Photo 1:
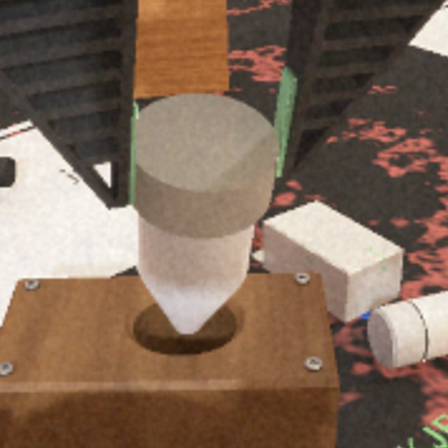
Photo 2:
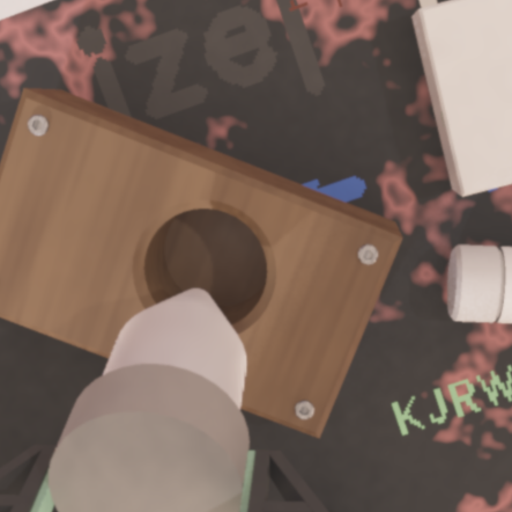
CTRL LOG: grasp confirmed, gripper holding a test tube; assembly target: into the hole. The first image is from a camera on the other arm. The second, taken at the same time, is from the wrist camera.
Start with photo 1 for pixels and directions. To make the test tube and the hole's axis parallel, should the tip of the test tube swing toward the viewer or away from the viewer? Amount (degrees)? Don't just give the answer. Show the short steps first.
If it were straight, the test tube would be seen about 55° from end-on
It's seen about 38° from end-on
Its back end leans 55 - 38 = 17° toward the viewer, so its tip points away from the viewer
Answer: 17° toward
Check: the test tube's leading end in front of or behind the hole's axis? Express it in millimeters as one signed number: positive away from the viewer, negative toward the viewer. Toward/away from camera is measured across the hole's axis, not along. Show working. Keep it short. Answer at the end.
Photo 1: tip at [186, 324], hole at [184, 318]
Photo 2: tip at [196, 301], hole at [204, 271]
Let g be the gap along the axis, d the offset away from photo 1's camera, and s the offset to the right in photo 1
s ≈ 0.4 mm
In photo 1 it looks -1.4 mm out along the axis: 0.82 g + 0.57 d = -1.4
In photo 2 it looks 5.6 mm out along the axis: 0.23 g - 0.91 d - 0.34 s = 5.6
Solving: g = 2.3 mm, d = -5.7 mm
Answer: -5.7
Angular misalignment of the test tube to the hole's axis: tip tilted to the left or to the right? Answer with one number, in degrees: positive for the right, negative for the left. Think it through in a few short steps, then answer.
Tip at [186, 324]
50 mm back along its center line: [201, 163]
If it were straight, that would be at [175, 126]
The difference has a component of 22.3 px to the right
At about 5.0 px/mm, that's 22.3 / 5.0 = 4.5 mm
Its back end leans asin(4.5 / 50) = 5° that way, so its tip points to the left
Answer: -5
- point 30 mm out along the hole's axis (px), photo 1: [178, 208]
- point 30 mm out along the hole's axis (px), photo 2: [179, 304]
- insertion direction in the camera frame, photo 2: [0.03, -0.20, 0.98]
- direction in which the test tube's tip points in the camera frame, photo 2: [0.03, -0.49, 0.87]
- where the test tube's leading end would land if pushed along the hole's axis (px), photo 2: [198, 298]
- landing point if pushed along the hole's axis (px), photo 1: [187, 332]
